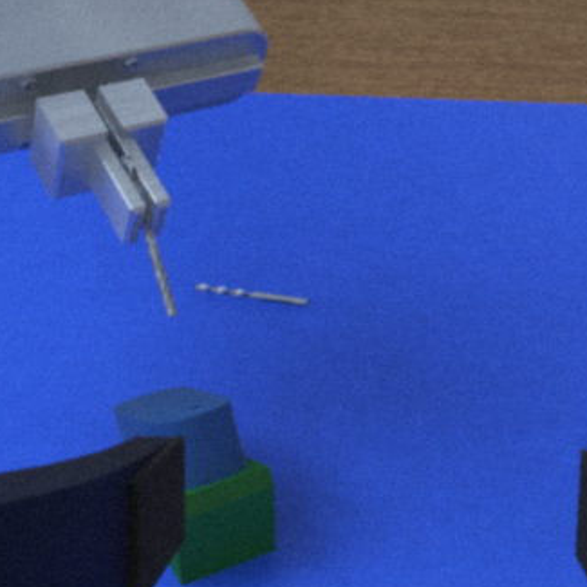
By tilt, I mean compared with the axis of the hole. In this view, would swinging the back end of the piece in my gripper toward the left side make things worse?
Yes
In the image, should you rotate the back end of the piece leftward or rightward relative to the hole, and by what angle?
Rightward, 2°
